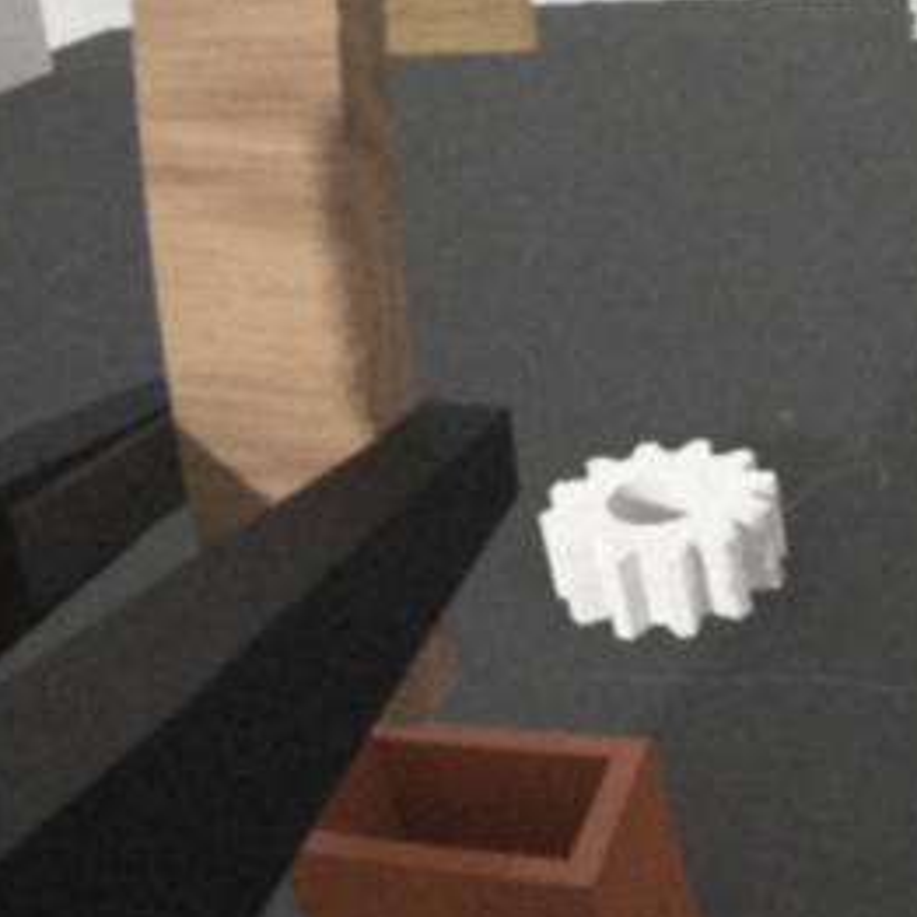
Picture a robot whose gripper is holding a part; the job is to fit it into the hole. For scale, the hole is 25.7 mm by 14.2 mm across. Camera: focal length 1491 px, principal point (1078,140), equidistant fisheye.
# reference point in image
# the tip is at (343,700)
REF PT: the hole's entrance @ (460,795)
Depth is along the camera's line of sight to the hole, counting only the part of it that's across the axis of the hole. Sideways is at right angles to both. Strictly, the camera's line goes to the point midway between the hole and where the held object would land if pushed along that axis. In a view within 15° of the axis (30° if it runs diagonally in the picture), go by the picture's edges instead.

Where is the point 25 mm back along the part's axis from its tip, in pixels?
(297,436)
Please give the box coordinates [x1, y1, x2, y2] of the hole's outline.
[308, 735, 613, 860]
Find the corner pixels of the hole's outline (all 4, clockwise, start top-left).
(367,735), (613,756), (569,860), (308,829)
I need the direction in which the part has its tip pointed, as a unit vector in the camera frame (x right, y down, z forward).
[-0.01, 0.99, 0.16]
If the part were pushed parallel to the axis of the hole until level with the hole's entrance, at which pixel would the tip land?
(376,788)
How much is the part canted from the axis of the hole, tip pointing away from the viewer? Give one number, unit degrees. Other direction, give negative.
-5
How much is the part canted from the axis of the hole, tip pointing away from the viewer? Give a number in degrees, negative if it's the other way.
-5
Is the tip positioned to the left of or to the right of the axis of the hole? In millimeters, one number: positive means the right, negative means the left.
-7.3
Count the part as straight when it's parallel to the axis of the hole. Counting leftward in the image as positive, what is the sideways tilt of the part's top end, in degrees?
-7°
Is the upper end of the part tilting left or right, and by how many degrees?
Right, 7 degrees
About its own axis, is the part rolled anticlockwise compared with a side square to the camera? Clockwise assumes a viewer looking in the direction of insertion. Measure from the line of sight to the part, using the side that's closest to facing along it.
no
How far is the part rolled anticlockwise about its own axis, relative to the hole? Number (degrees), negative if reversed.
0
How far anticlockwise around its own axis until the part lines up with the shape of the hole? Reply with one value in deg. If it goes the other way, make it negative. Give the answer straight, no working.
0
